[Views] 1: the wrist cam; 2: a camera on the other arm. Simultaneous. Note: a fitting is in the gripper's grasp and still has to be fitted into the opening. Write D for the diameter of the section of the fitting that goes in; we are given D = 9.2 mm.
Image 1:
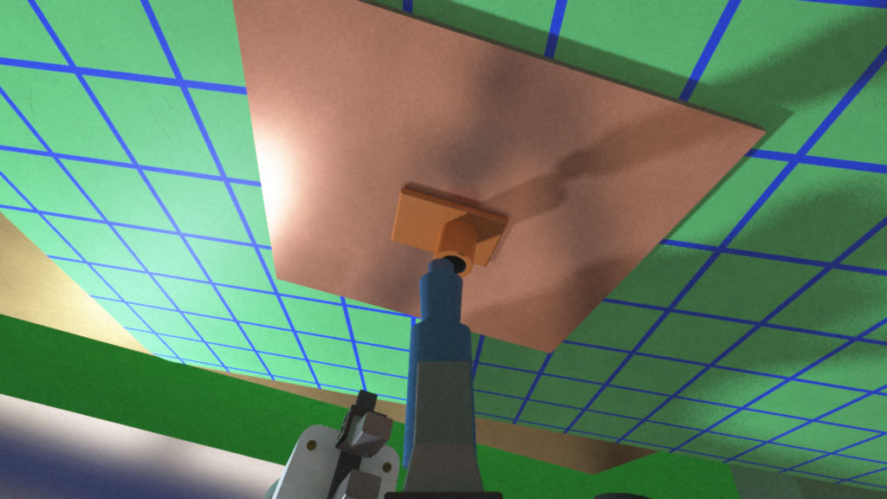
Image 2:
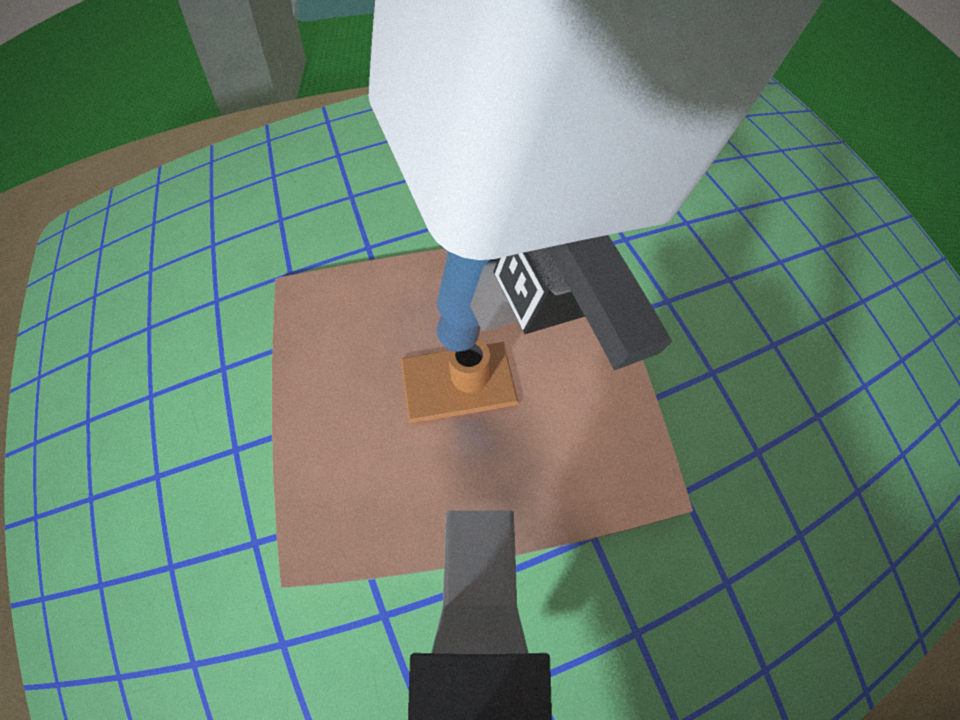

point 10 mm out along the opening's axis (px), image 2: (468, 341)
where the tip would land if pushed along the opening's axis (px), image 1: (443, 255)
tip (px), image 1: (441, 265)
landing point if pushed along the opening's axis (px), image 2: (455, 348)
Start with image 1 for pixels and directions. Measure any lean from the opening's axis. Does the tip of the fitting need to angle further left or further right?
Further right
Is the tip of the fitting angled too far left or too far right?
Too far left
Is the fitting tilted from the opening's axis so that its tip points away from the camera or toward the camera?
toward
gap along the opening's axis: 5.2 mm
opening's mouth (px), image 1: (452, 264)
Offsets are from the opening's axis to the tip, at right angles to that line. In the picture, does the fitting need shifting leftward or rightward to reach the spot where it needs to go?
It needs shifting rightward.
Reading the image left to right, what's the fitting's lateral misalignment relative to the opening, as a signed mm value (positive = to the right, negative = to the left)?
-4.2 mm
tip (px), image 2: (454, 341)
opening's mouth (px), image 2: (469, 354)
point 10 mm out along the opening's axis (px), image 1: (448, 285)
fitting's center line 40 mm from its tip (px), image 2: (474, 279)
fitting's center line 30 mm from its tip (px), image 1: (440, 343)
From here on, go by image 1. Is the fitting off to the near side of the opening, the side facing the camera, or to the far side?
near
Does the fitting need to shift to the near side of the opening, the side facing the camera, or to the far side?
far
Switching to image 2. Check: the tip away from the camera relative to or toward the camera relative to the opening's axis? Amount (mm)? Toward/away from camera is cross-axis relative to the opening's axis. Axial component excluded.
away, 3.3 mm
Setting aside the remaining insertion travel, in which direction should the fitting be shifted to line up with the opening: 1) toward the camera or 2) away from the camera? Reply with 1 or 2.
1
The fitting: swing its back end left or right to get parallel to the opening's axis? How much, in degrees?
left, 10.9 degrees
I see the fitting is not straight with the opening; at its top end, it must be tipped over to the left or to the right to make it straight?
It must be tipped to the left.
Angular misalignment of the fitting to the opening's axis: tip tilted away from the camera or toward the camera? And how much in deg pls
away, 3.4 degrees
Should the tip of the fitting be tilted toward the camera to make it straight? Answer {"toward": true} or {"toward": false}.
{"toward": true}
